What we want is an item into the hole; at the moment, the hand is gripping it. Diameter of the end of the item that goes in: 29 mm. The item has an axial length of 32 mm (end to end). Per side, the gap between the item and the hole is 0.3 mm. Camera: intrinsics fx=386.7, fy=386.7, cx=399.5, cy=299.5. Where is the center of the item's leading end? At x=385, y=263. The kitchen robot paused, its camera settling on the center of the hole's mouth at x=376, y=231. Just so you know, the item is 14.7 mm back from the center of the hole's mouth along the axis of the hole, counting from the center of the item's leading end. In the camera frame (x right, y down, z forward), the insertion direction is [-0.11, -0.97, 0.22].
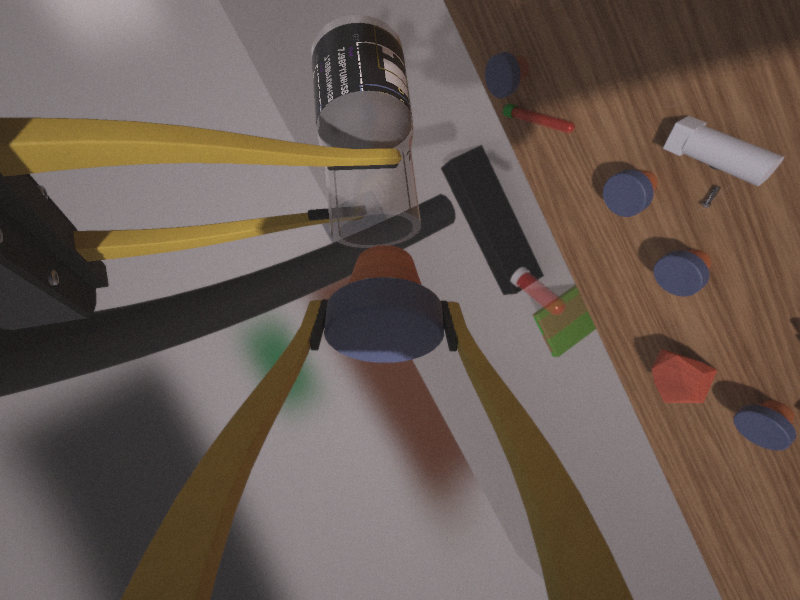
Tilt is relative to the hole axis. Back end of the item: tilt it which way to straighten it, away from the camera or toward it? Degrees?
Away from the camera, 20°
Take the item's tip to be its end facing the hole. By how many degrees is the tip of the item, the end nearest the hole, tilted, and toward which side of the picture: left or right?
6° to the right
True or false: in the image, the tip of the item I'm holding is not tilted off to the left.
True
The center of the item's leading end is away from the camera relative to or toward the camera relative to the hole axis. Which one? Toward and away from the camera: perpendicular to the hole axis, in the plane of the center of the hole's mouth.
Toward
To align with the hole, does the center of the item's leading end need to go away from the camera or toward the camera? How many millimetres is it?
2.0 mm away
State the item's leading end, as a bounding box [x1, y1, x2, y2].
[357, 245, 413, 280]
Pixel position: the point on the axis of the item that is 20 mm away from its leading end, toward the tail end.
x=384, y=308
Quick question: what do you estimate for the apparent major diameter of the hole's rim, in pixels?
75
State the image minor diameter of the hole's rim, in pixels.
30
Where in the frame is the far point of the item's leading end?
x=385, y=280
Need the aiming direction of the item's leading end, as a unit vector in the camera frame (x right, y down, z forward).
[-0.01, -0.84, 0.54]
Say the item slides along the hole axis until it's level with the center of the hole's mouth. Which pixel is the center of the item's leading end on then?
x=381, y=228
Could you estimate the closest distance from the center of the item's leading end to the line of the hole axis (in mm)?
2.9
